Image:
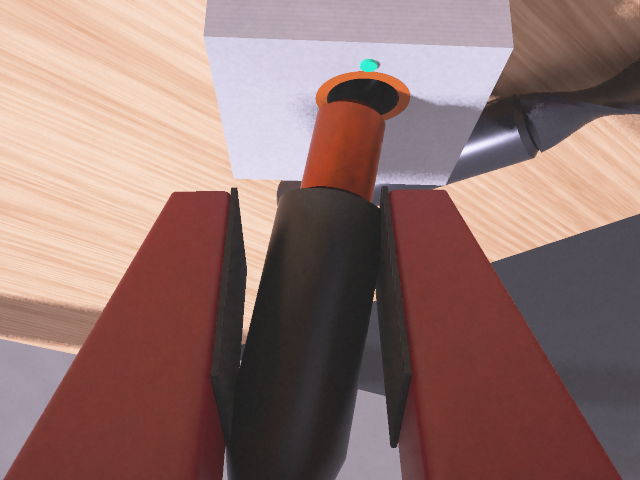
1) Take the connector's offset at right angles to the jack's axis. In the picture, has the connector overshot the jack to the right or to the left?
It has overshot to the left.

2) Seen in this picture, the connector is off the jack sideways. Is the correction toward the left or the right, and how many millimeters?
Toward the right, 1 mm

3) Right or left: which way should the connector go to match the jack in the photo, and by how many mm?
Right, 1 mm

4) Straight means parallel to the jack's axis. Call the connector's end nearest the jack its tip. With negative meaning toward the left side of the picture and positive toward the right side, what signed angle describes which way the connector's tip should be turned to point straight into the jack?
-10°

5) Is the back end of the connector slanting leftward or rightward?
It slants leftward.

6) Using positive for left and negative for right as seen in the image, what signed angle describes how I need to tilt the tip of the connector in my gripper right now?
10°
